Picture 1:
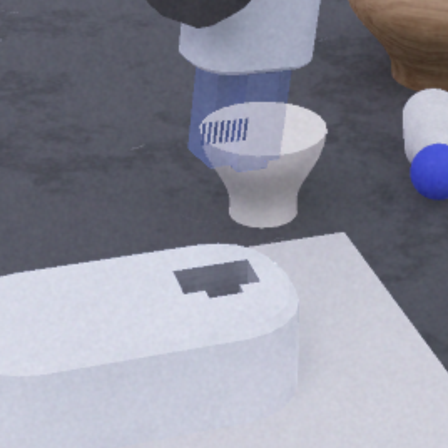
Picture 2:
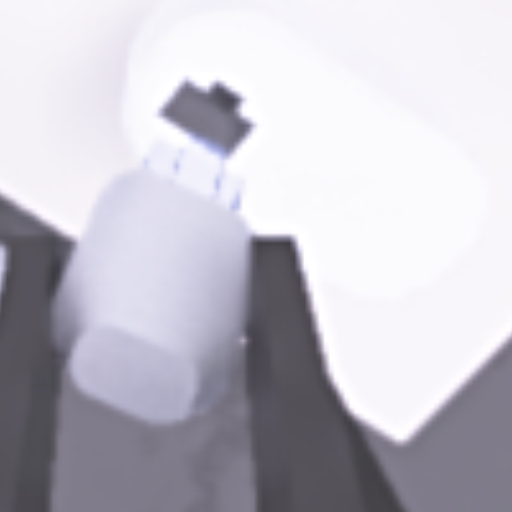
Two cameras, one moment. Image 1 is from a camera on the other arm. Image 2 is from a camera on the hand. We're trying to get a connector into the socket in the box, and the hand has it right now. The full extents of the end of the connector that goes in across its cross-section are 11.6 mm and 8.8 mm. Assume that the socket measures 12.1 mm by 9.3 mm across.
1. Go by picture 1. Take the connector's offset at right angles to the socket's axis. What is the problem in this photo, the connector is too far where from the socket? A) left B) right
B
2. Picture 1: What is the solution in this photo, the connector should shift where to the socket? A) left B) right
A
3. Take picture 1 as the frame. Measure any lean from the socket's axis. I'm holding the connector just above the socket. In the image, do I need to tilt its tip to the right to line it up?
Yes
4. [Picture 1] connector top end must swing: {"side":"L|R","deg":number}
{"side":"L","deg":7}
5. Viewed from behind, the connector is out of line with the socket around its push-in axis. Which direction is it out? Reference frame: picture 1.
Counterclockwise
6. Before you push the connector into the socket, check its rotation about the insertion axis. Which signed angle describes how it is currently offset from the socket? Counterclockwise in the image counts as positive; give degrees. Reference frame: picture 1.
+12°
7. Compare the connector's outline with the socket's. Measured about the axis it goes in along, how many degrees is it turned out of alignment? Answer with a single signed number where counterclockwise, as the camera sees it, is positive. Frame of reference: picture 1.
+12 degrees
